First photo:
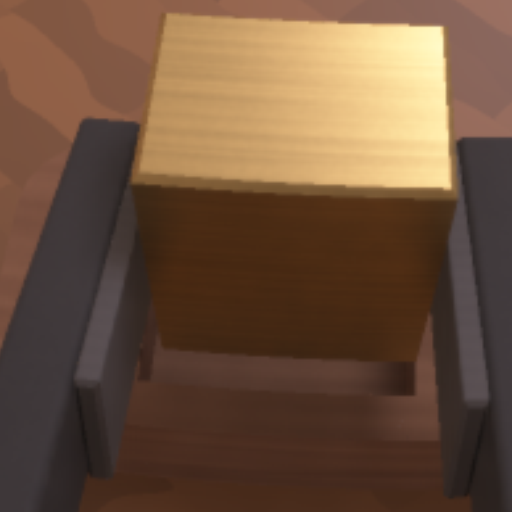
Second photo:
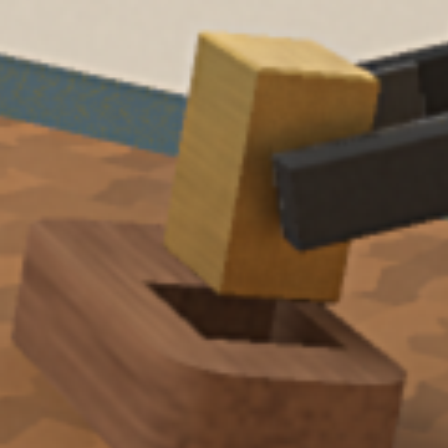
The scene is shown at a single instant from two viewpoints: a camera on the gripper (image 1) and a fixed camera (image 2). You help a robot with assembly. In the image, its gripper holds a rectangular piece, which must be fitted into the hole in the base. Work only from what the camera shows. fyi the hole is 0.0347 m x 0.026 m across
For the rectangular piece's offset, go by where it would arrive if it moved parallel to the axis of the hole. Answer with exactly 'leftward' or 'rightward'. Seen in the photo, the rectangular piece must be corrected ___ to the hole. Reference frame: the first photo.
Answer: leftward
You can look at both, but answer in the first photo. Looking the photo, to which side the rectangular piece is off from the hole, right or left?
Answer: Right
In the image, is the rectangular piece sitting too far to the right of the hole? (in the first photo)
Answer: Yes
